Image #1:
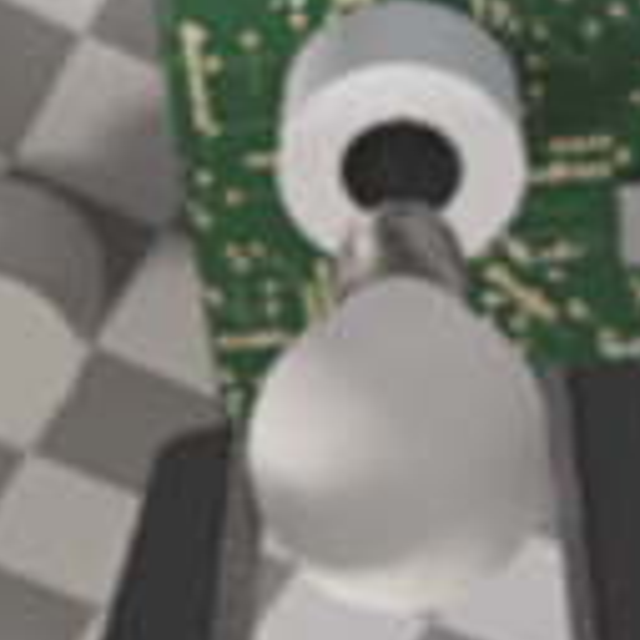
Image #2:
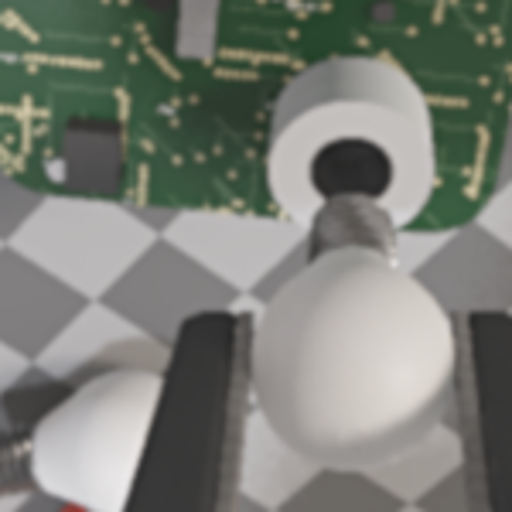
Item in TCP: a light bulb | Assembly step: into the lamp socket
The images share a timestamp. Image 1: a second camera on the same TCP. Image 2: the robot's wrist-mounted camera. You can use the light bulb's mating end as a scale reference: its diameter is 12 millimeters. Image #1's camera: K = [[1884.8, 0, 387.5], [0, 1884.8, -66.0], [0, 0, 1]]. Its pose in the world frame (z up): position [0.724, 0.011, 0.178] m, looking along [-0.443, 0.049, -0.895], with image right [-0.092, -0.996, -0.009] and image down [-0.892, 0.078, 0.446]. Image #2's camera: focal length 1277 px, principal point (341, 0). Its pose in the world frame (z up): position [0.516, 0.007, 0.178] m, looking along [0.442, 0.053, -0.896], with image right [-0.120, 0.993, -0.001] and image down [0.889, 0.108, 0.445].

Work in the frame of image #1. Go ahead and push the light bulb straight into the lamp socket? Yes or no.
Yes. It's lined up and straight, so guide it straight in.

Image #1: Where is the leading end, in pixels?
(401, 252)

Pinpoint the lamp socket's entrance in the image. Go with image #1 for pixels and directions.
(401, 171)

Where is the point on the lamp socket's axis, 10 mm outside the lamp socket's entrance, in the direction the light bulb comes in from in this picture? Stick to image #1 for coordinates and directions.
(401, 230)

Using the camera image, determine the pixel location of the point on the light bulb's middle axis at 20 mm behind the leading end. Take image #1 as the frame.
(401, 396)

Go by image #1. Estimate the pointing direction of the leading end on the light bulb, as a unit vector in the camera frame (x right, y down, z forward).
[0.01, -0.44, 0.90]

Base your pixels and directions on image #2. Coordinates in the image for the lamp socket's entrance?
(351, 172)

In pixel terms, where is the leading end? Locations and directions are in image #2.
(351, 227)

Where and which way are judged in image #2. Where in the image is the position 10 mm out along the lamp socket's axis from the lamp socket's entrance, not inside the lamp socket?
(351, 213)

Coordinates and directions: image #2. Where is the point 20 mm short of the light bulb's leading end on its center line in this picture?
(352, 325)

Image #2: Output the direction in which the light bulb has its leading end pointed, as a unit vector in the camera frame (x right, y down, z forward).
[0.01, -0.44, 0.90]

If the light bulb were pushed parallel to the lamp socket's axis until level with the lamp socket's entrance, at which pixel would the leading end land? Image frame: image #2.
(351, 172)

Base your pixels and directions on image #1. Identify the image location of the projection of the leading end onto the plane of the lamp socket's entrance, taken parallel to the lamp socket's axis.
(401, 171)
